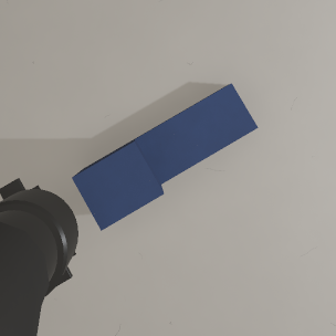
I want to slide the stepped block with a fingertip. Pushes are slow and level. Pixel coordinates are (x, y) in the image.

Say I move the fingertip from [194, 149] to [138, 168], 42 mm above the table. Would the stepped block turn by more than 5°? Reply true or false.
false
